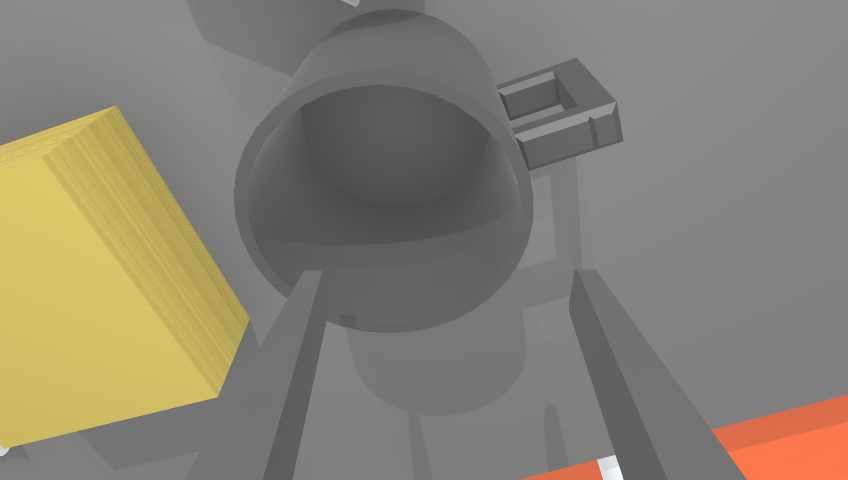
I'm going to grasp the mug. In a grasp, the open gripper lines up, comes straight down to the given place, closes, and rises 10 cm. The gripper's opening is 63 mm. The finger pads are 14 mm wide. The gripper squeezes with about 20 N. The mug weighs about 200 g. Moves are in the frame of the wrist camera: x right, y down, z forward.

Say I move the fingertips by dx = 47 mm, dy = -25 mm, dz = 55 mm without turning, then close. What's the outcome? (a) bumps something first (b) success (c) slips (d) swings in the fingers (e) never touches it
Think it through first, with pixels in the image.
Open fingertips: [484, 204] and [662, 203]
Their height above the table: 37 mm
Way in: a finger hits the mug at [496, 290].
Answer: a

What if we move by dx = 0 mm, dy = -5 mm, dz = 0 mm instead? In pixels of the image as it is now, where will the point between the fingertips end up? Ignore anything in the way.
[449, 267]

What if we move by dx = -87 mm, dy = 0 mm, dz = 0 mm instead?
[110, 288]

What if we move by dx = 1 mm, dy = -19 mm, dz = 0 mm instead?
[451, 216]

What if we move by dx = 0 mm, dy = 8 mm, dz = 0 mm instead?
[448, 319]

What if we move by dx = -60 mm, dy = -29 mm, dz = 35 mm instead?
[254, 188]

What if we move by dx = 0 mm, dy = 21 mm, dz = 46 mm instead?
[442, 337]
